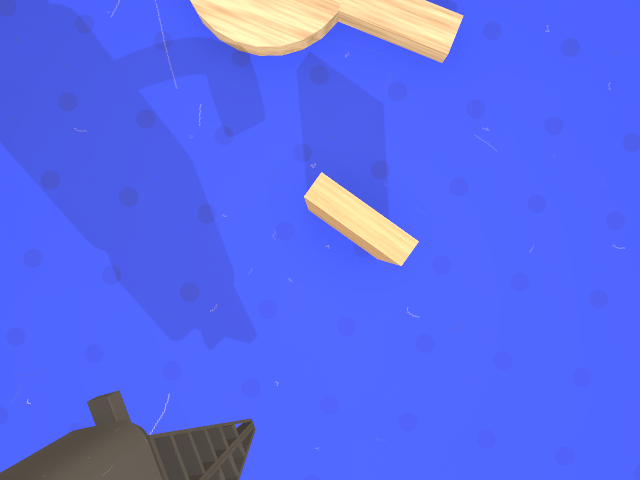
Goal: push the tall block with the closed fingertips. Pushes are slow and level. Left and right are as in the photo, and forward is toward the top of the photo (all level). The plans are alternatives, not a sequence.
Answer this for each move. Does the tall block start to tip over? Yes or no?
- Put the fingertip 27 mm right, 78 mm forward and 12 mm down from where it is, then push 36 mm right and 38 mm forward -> Yes
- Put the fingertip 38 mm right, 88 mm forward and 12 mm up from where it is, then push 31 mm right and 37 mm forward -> Yes
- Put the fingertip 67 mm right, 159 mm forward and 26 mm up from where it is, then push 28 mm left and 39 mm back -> Yes
